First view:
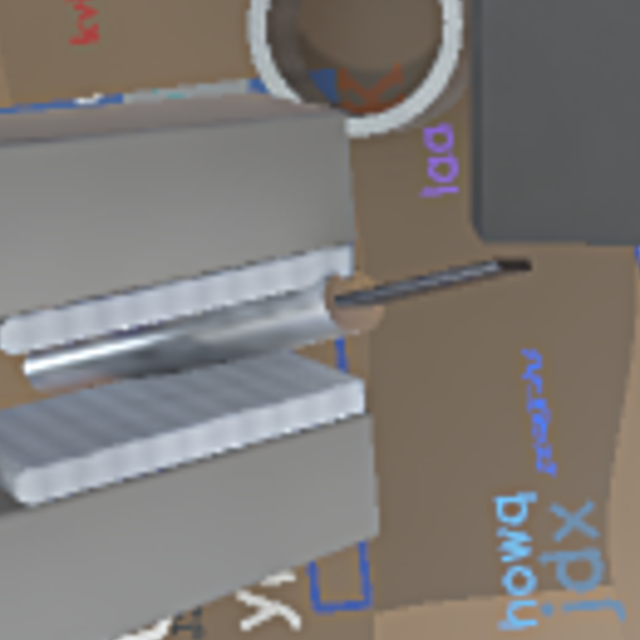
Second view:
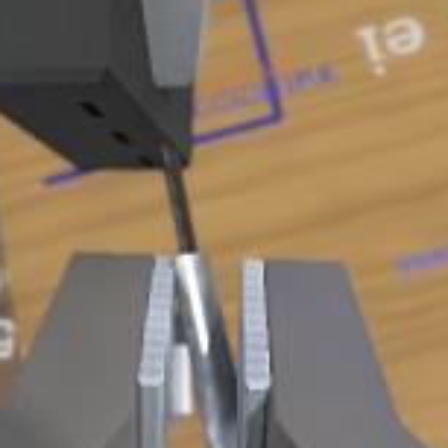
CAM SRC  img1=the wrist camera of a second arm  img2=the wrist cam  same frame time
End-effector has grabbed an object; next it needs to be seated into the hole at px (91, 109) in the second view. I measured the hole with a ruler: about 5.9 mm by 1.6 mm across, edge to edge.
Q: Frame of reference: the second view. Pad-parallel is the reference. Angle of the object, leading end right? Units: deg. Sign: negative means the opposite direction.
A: -13.6

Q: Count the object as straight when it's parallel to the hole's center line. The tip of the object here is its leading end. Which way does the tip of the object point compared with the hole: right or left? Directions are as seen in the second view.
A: Left

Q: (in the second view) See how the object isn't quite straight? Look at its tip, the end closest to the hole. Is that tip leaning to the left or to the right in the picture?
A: Left
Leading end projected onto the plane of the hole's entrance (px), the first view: (557, 265)
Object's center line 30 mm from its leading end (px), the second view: (223, 416)
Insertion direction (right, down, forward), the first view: [0.96, 0.00, -0.27]
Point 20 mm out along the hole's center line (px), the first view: (242, 154)
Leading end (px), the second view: (168, 149)

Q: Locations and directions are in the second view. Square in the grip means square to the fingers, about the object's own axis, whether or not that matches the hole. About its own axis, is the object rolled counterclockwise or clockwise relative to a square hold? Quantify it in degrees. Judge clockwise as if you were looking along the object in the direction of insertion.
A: Unclear from this view: probably between 8.0 degrees counterclockwise and 37.0 degrees counterclockwise. A closer look or another angle would help.
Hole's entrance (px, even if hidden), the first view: (527, 156)

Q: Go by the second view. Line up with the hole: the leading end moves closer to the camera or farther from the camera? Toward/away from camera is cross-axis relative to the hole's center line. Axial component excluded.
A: Closer
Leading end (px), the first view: (514, 264)
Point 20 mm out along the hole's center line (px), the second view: (83, 297)
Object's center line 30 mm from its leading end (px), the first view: (138, 350)

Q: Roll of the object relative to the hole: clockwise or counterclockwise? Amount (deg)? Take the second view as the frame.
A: Hard to tell from this view: somewhere between 20.0 degrees clockwise and 9.0 degrees counterclockwise. I'd look again from closer, or from another side.
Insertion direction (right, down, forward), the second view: [0.04, -1.00, 0.06]
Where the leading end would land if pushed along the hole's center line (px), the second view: (169, 122)

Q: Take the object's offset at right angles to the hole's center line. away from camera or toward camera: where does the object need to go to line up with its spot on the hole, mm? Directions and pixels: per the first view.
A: toward camera, 6 mm

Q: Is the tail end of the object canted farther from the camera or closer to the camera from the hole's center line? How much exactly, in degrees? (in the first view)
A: Farther, 4.2 degrees

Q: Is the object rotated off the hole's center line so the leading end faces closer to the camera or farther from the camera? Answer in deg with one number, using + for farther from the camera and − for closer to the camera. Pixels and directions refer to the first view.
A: -4.2
